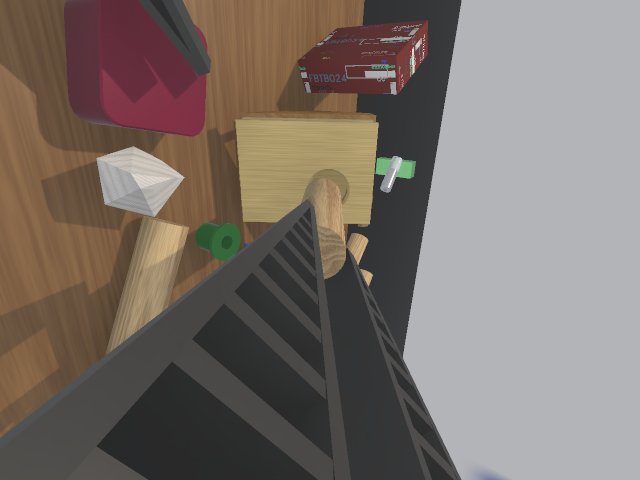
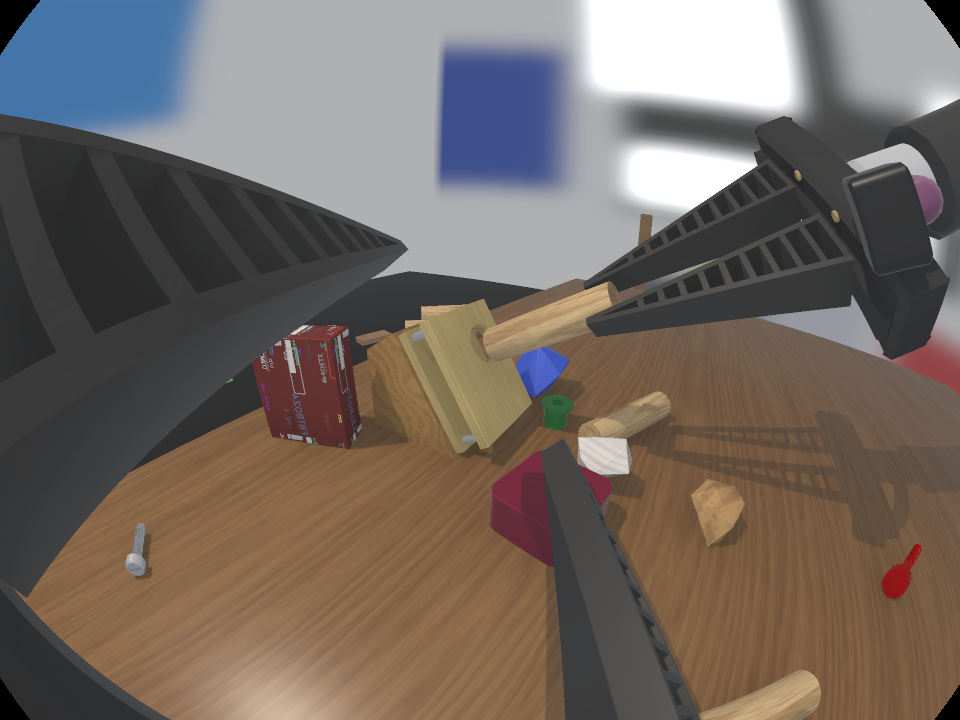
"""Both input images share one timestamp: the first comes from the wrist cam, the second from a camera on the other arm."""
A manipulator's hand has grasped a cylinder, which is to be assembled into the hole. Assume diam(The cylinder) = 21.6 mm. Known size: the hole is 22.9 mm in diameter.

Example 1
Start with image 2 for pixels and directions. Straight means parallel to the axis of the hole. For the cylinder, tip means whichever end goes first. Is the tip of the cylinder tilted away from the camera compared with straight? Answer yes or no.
yes
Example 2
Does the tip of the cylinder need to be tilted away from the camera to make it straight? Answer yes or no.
no
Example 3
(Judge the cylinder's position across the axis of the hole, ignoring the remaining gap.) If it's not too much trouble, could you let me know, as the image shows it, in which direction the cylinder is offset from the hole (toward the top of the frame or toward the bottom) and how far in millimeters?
Toward the bottom of the frame, 3.2 mm
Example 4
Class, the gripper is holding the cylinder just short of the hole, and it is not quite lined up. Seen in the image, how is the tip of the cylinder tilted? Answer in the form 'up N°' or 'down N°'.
up 2°
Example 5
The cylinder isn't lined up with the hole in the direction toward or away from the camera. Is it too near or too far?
Too far
